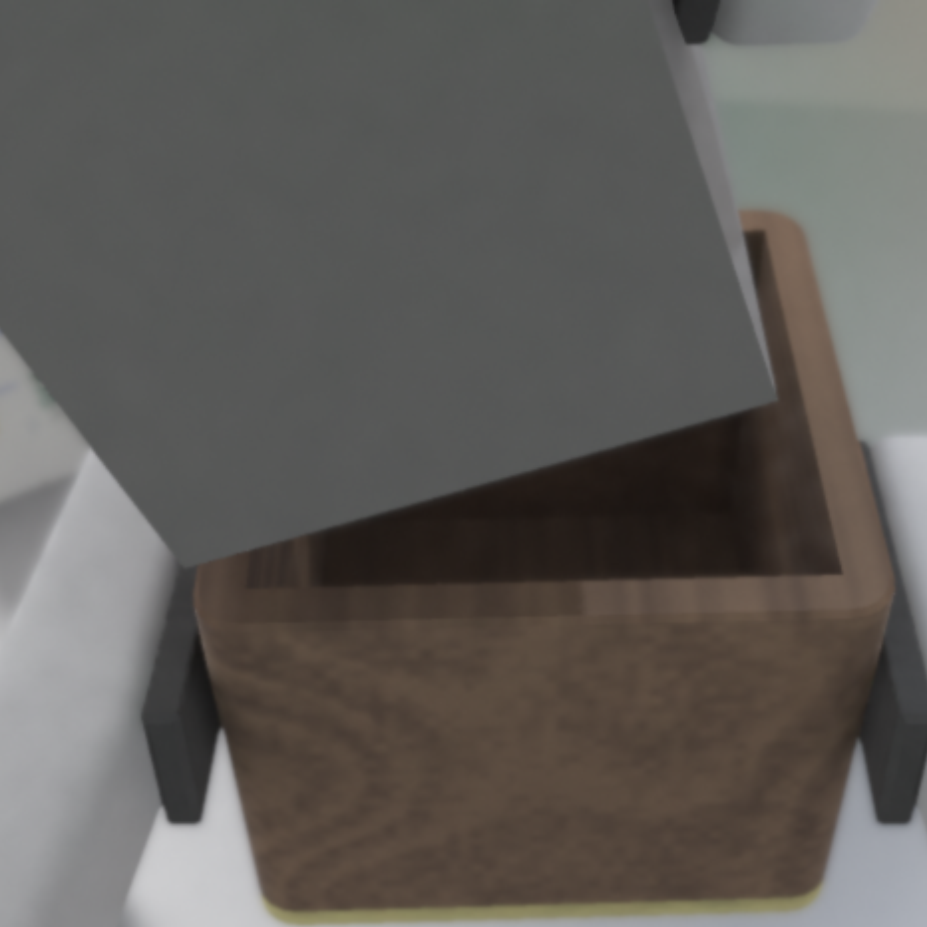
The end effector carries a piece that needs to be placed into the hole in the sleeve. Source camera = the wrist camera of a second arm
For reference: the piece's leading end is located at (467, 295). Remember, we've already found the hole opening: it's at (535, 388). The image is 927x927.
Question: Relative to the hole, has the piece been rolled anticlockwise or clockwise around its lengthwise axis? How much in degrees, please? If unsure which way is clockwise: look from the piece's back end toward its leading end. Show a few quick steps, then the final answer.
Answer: Across its leading end, its midline runs from (216, 373) to (738, 210)
Matched to the hole, that would run from (216, 373) to (738, 211)
So it's rolled about 0°
So: 0°

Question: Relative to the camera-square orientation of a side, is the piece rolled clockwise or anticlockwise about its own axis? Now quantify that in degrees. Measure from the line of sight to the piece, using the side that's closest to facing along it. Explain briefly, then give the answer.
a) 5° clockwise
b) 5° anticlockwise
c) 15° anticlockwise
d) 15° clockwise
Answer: Across its leading end, its midline runs from (216, 373) to (738, 210)
Square to the camera, that would run from (217, 418) to (719, 170)
So it's rolled about 15° clockwise
So: d

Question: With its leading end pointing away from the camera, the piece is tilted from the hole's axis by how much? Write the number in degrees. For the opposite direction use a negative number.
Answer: 1

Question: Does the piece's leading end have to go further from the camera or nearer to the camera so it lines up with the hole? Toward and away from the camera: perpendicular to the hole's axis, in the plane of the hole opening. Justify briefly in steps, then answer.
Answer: Leading end at (467, 295), hole at (535, 388)
Gap along the axis ≈ 9.6 mm
Pushed straight in, it lands at (471, 408)
Its miss has a component of 18.8 px nearer to the camera
Scale that way ≈ 9.33 px/mm
Offset = 18.8 / 9.33 = 2.0 mm
So: Further

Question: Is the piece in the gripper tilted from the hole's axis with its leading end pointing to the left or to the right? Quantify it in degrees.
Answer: 20° right

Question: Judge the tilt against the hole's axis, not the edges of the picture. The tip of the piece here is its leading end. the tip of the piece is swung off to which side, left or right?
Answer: right
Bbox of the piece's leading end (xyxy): [187, 58, 779, 572]
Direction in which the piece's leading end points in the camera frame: [0.33, 0.63, 0.71]
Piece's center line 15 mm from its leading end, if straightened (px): (459, 86)
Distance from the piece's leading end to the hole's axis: 5.0 mm
